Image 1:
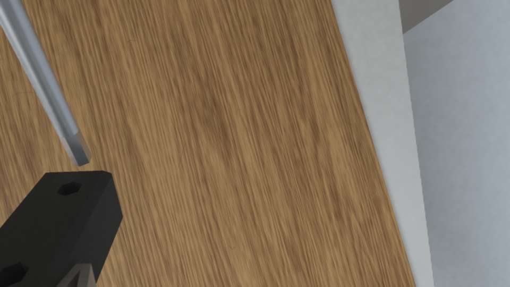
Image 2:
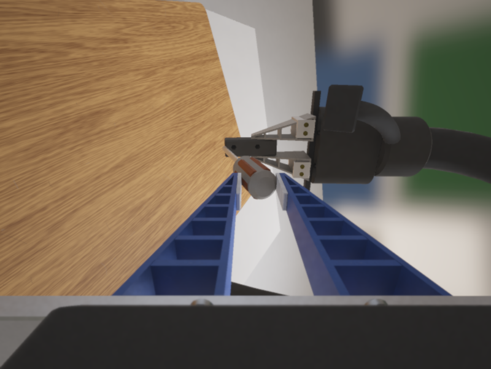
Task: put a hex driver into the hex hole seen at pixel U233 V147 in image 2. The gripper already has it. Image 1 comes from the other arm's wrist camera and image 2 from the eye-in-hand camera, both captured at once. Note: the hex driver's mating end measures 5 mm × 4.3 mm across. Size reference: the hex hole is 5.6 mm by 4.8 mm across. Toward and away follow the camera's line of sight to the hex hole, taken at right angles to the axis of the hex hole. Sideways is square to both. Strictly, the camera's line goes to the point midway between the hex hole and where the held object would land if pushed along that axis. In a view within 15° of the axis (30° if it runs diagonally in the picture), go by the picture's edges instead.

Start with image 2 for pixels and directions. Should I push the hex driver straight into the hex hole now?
Not yet. Swing the hex driver's tail end 12 degrees to the left, pivoting on its tip. Move the hex driver 9.9 mm to the right. Then guide it straight in.
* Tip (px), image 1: [82, 160]
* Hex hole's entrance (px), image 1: [69, 188]
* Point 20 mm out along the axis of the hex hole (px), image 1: [42, 111]
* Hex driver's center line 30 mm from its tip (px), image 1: [31, 54]
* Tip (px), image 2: [224, 148]
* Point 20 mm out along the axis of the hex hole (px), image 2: [235, 152]
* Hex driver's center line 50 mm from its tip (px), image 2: [238, 161]
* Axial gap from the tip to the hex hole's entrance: 1.4 mm
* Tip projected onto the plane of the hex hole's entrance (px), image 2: [224, 147]
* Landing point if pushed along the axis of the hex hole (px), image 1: [84, 165]
